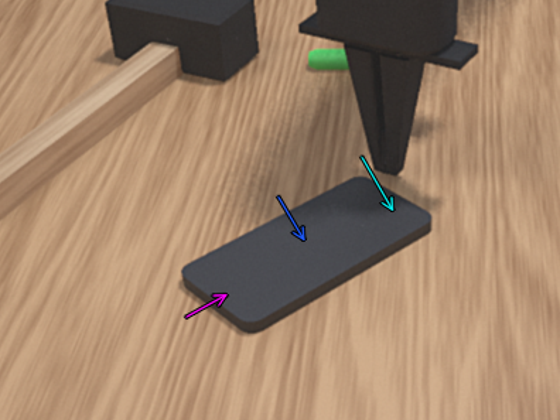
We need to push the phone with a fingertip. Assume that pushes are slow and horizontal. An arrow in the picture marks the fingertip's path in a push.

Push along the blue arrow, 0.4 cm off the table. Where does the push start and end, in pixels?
From (278, 196) to (303, 239)

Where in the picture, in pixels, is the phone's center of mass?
(310, 248)

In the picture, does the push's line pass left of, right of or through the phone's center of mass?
Through it

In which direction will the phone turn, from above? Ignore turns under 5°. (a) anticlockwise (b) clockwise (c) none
c
